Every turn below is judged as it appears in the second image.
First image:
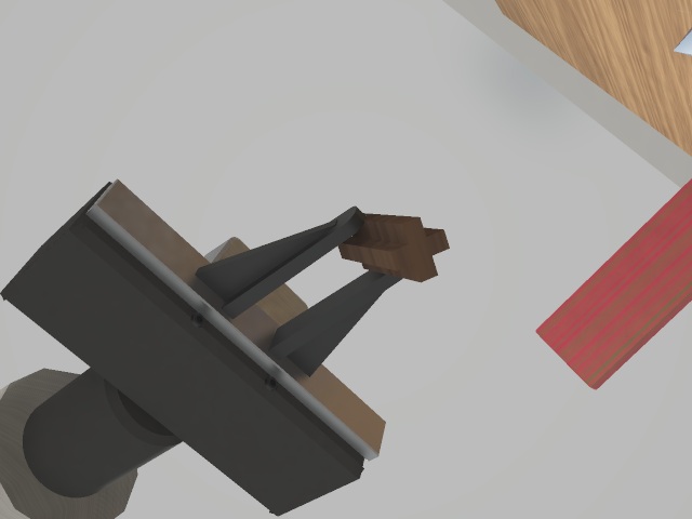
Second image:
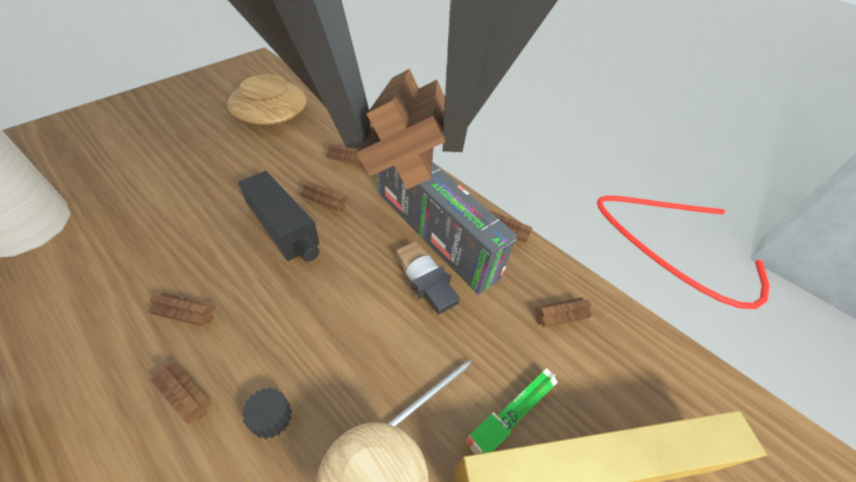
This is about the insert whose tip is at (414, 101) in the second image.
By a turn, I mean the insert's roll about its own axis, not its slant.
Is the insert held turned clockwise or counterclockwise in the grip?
counterclockwise
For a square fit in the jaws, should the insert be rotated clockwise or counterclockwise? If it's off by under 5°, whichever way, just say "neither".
clockwise
